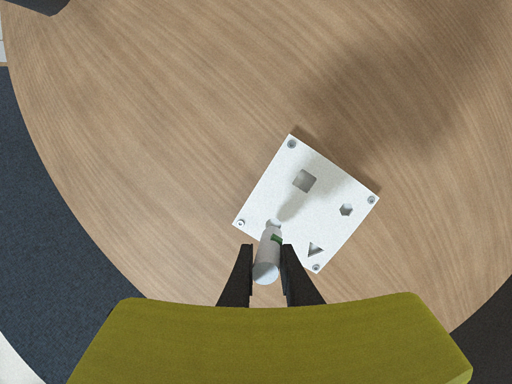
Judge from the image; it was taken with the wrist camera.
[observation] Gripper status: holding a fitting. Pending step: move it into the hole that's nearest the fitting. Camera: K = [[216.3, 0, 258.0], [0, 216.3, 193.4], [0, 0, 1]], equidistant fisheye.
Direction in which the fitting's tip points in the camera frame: [0.14, -0.28, 0.95]
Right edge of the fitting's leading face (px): (279, 233)
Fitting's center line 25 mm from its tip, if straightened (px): (269, 249)
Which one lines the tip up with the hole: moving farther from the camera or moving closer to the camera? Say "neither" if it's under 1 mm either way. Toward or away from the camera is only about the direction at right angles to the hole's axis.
neither
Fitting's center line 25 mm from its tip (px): (269, 249)
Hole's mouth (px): (273, 225)
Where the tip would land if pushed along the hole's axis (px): (273, 225)
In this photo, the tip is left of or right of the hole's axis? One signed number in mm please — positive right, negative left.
0.1
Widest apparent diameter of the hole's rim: 16 px
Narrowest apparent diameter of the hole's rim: 14 px
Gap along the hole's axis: 11.6 mm
